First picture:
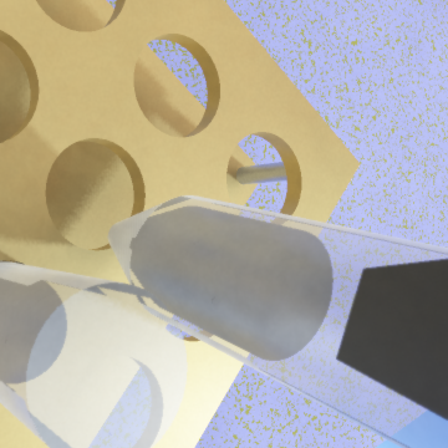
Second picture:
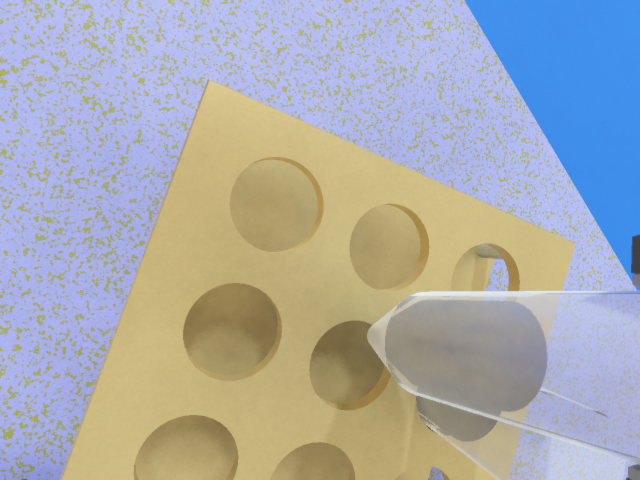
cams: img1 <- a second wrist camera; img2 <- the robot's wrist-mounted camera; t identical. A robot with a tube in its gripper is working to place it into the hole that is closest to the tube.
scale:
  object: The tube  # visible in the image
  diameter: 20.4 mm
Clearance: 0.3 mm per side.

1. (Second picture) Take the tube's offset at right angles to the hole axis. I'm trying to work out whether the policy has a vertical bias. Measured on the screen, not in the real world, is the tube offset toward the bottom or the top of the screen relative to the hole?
Top
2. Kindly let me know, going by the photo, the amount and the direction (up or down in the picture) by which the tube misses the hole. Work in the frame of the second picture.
Up, 7 mm
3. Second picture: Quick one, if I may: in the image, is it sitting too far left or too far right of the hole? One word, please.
right
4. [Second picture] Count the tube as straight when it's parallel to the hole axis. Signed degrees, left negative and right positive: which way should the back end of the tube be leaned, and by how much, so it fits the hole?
-9°
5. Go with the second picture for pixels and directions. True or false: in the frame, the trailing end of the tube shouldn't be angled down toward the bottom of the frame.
False
